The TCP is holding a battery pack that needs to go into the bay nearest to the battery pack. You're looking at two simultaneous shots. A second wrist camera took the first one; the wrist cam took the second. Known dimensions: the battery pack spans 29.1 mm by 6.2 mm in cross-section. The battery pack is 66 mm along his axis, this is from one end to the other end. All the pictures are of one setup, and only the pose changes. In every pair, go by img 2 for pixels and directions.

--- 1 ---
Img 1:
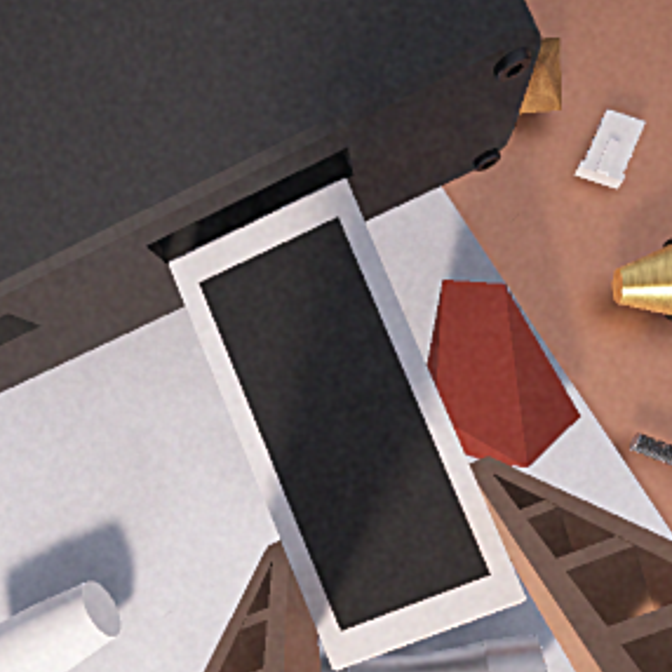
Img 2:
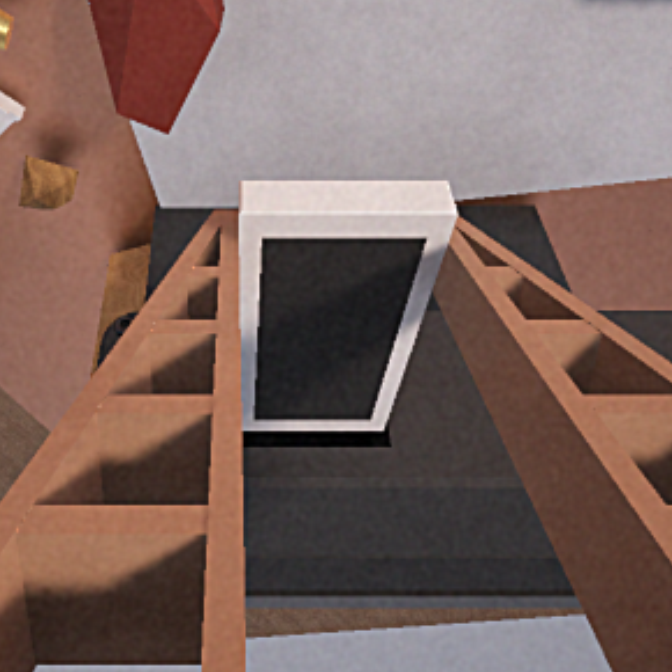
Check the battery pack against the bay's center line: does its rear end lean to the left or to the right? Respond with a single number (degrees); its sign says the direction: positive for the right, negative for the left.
0
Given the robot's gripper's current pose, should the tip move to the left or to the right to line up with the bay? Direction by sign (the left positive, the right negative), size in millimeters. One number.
0.0
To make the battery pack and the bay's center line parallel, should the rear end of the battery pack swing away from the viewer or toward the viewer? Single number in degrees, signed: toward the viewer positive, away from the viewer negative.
0
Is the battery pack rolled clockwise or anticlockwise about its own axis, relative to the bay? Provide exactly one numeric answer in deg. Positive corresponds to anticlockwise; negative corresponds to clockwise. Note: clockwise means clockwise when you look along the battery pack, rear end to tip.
0
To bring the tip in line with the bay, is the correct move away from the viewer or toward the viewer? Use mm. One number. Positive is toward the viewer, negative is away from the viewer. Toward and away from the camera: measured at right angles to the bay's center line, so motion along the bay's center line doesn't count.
0.0

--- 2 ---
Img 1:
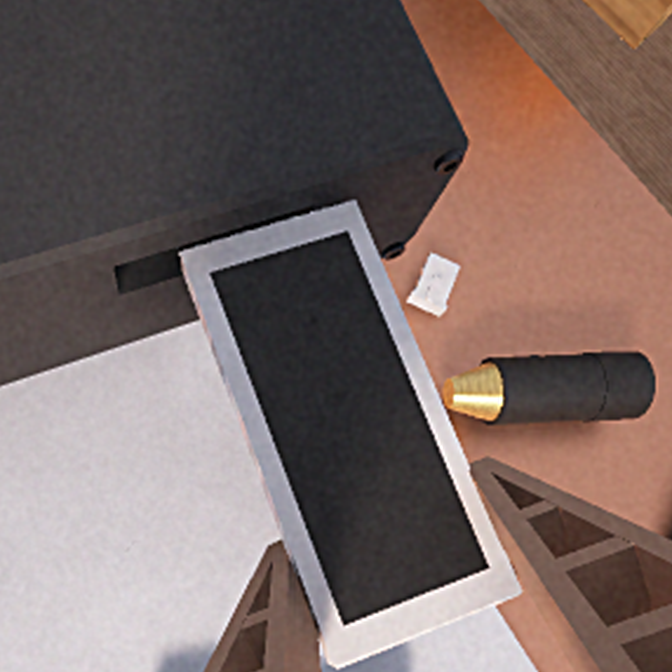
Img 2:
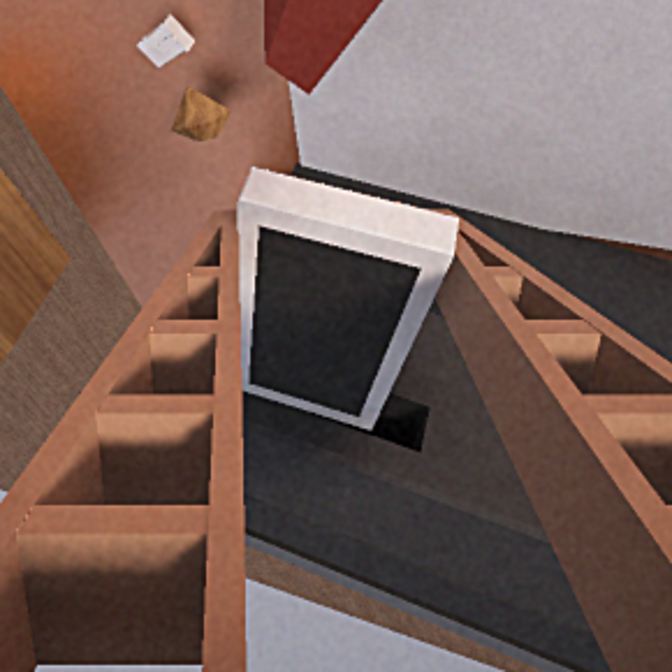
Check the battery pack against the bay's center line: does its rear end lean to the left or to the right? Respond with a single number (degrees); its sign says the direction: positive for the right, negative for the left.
2
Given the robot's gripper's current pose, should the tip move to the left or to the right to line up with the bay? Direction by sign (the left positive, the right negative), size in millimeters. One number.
-8.7
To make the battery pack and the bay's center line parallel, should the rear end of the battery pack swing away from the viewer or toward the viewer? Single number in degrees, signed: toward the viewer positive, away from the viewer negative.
-2
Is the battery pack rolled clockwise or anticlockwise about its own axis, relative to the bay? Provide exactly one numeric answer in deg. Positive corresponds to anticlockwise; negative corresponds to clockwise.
4
